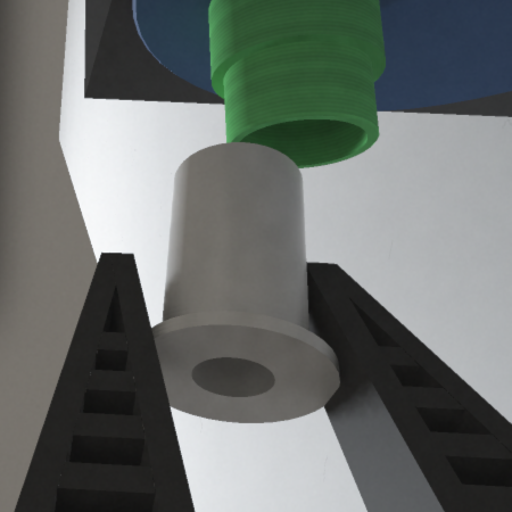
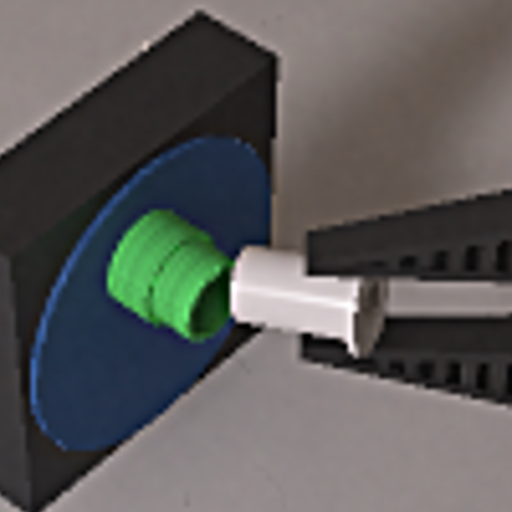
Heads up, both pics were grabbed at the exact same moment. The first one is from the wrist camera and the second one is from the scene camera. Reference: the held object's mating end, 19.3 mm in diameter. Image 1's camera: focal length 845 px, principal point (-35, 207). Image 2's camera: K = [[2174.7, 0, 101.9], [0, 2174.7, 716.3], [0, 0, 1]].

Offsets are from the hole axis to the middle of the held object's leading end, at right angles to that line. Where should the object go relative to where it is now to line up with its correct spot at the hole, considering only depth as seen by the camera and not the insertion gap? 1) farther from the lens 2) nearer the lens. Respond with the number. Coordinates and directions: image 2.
1
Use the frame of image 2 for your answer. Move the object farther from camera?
Yes
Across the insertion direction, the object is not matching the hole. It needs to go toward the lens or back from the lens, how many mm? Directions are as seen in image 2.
Back from the lens, 7.8 mm.
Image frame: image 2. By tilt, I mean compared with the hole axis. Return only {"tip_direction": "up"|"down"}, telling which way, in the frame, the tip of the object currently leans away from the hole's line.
{"tip_direction": "down"}
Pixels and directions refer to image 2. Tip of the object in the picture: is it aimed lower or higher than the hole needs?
lower
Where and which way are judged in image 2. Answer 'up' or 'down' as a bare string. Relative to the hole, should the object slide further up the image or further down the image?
down
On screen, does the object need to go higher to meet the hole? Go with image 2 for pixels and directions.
No
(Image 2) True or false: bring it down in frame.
True
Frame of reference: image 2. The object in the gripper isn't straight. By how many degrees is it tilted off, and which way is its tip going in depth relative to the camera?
5°, tip toward the camera
